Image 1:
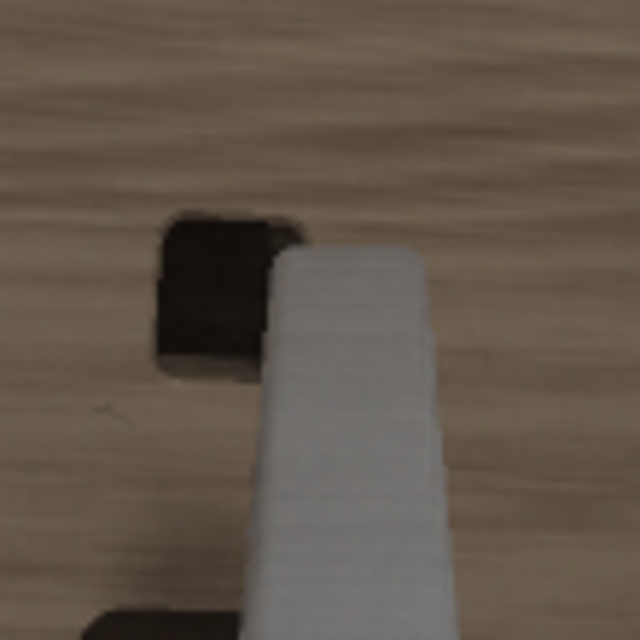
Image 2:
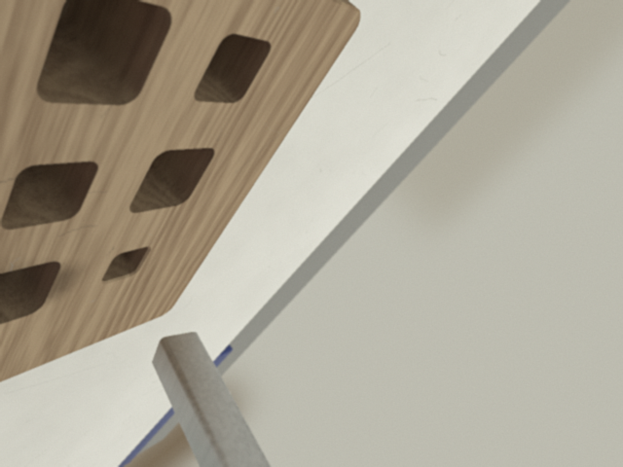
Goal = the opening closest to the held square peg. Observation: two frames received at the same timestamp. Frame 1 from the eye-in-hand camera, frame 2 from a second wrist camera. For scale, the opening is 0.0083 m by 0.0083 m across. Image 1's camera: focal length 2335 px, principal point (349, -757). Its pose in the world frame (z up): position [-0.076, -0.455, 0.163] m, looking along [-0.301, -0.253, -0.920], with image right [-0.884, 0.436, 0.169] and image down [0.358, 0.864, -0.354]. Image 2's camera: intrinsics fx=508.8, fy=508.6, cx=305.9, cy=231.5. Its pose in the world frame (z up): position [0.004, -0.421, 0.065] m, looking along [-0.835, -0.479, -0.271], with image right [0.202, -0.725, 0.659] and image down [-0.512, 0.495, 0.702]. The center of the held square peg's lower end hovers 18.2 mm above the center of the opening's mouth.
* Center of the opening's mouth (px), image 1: (231, 300)
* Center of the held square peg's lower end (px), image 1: (349, 325)
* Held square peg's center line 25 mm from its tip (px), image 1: (349, 585)
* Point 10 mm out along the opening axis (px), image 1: (255, 312)
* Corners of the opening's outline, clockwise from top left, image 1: (164, 216), (309, 225), (299, 386), (151, 378)
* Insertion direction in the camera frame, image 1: [-0.17, 0.35, 0.92]
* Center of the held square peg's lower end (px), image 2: (174, 347)
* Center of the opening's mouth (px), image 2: (126, 265)
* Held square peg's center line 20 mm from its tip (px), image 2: (220, 437)
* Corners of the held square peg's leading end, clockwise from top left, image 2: (160, 336), (198, 329), (187, 356), (150, 364)
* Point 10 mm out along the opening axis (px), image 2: (156, 303)
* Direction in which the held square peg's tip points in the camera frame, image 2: [-0.53, -0.62, 0.58]
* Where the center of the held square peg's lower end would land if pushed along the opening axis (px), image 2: (120, 277)
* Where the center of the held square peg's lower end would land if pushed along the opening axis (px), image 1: (294, 302)
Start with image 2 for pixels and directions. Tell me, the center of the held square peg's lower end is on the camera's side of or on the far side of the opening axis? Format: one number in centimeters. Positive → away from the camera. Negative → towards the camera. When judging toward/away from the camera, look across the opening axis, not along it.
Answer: 0.3
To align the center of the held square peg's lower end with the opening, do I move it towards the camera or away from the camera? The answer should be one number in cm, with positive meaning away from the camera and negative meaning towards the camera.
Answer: -0.3
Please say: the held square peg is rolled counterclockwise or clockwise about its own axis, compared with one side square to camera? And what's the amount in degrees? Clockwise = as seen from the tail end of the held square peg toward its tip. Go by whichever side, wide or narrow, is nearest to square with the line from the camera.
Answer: Clockwise, 30.5°
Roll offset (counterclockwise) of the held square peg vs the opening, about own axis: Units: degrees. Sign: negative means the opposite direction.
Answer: 5.0
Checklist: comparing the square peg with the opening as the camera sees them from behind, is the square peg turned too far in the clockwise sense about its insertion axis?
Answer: No
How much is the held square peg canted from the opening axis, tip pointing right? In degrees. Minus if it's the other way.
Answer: 8.3
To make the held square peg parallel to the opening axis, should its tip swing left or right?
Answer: Left
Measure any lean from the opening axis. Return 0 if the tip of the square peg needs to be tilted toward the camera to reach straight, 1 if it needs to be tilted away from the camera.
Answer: 0
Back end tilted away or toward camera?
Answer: toward
